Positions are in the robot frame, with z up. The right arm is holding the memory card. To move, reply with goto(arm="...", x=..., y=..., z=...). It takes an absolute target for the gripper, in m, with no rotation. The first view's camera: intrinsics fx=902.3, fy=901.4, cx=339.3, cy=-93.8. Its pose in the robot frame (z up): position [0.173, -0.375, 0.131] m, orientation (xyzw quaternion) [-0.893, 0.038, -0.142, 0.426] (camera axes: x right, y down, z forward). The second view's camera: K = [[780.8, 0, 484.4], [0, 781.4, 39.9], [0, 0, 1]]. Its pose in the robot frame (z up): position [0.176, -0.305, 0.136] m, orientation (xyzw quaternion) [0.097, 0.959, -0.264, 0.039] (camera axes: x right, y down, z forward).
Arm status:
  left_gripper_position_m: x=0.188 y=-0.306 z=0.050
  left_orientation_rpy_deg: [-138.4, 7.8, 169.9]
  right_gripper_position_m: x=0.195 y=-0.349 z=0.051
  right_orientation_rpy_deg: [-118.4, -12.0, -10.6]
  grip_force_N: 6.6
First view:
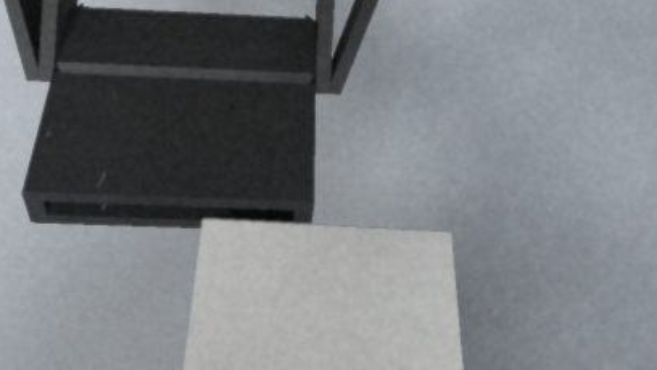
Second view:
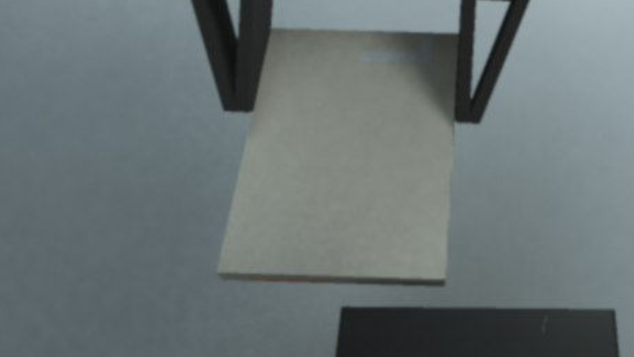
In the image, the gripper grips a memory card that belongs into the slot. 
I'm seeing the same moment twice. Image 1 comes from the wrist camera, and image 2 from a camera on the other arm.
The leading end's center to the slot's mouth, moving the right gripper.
goto(arm="right", x=0.181, y=-0.343, z=0.046)
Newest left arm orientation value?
[-138.4, 7.8, 169.9]
